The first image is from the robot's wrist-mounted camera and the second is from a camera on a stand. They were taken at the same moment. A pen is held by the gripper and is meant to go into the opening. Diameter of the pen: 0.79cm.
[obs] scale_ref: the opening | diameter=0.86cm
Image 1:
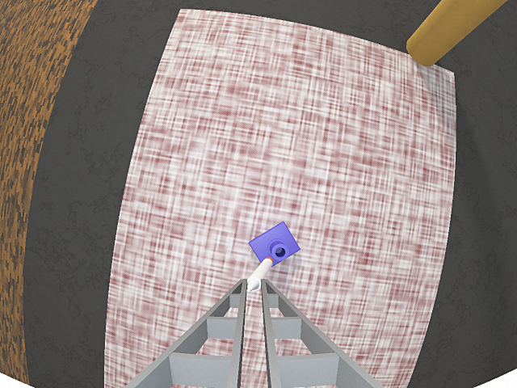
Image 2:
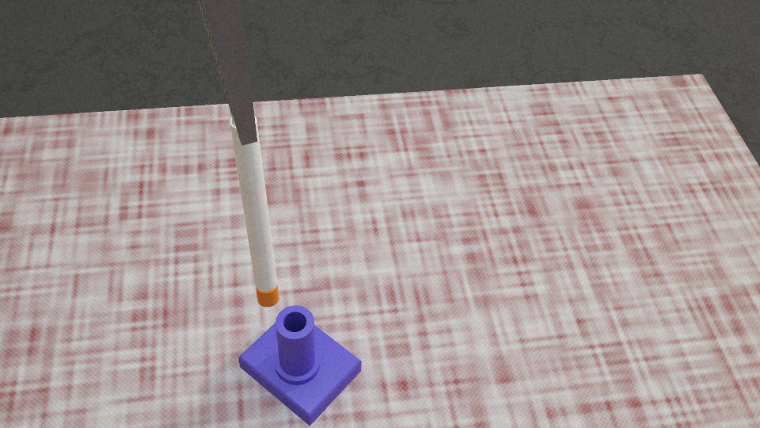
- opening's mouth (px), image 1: x=280, y=252
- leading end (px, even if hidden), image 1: x=268, y=261
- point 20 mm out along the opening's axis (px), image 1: x=282, y=255
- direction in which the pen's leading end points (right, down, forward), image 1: [0.13, 0.08, 0.99]
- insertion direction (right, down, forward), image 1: [-0.01, 0.08, 1.00]
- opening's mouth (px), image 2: x=294, y=321
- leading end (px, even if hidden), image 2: x=268, y=300
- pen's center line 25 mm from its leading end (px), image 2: x=262, y=254
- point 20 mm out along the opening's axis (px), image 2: x=293, y=292
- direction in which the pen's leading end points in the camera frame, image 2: [-0.01, 0.72, 0.69]
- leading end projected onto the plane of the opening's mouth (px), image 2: x=269, y=305
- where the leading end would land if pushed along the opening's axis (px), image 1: x=268, y=261
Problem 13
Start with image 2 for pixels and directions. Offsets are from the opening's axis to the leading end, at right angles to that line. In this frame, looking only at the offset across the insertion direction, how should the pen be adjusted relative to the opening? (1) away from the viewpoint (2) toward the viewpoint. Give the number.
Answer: 2
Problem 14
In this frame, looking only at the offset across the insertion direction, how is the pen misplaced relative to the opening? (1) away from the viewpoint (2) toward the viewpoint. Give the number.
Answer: 1
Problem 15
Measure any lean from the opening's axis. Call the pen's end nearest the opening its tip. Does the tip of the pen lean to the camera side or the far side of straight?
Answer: It leans to the camera side, by 8°.
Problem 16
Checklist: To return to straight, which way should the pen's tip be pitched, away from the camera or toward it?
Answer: The tip should be pitched 8° away from the camera.
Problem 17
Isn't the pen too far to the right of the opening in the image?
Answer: No
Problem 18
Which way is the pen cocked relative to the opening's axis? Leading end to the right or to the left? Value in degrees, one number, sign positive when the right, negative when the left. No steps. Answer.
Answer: 1
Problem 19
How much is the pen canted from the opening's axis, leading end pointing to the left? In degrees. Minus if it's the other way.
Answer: -1
